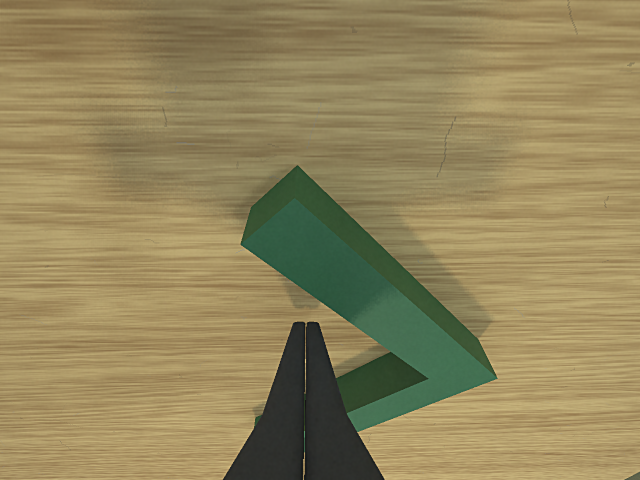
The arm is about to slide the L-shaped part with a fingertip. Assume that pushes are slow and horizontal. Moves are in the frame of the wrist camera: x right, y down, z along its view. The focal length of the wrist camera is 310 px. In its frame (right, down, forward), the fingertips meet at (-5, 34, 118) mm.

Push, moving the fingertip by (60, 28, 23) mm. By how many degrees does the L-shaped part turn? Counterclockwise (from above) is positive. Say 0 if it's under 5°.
-11

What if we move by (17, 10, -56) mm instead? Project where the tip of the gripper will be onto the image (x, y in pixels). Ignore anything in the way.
(376, 460)

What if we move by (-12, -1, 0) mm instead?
(275, 326)

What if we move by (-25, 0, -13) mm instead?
(231, 339)
